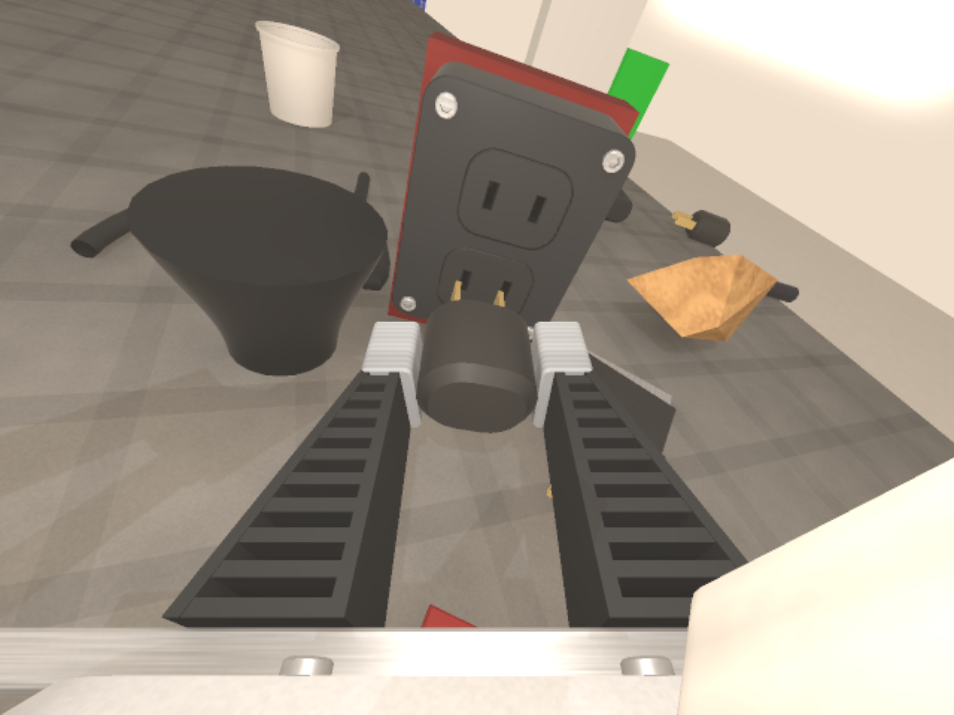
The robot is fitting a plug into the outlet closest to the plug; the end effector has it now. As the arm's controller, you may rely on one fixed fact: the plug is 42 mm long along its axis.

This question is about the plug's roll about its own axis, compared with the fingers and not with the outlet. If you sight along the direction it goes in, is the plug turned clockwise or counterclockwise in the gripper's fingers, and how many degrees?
Clockwise, 15.8 degrees
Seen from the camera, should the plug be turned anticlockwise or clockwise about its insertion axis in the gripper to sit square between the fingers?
Anticlockwise
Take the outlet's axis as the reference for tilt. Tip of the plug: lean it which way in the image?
Right
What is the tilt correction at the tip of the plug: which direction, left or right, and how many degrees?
Right, 2.3°
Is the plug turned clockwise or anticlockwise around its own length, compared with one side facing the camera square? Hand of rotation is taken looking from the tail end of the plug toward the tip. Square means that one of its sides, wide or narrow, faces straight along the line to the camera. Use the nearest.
Clockwise
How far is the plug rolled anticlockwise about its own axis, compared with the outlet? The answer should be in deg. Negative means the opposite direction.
-0.1
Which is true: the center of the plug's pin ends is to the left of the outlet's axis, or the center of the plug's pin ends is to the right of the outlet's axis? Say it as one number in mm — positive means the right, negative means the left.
-2.2
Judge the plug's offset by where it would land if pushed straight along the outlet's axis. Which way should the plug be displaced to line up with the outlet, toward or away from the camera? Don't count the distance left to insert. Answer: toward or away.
away
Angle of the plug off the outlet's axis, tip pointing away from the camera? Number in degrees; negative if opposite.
-0.5
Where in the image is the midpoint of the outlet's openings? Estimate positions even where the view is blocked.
(484, 286)
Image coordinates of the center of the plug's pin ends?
(477, 294)
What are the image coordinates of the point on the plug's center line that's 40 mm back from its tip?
(477, 400)
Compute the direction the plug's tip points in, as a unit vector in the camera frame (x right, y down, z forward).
[0.00, -0.70, 0.71]
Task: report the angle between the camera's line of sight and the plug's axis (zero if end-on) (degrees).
35.3°
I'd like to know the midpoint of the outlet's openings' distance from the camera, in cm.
12.0 cm
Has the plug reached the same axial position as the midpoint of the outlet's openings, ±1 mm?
No
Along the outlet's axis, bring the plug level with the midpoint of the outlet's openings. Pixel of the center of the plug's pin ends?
(477, 283)
